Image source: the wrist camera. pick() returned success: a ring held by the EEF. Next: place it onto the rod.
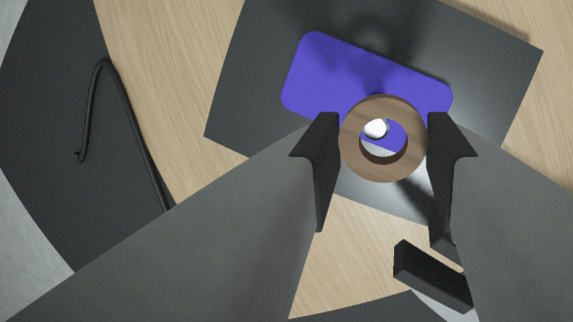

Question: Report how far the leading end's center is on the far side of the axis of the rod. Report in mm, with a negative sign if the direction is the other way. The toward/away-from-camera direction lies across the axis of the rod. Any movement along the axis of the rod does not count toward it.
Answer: 0.4
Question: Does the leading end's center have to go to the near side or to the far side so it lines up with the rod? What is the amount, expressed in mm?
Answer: 0.4 mm to the near side
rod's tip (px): [375, 128]
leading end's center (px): [383, 135]
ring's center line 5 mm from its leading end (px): [383, 139]
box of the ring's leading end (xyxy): [341, 93, 425, 173]
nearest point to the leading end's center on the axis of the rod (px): [374, 133]
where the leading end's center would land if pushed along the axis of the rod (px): [383, 129]
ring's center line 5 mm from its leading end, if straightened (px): [383, 139]
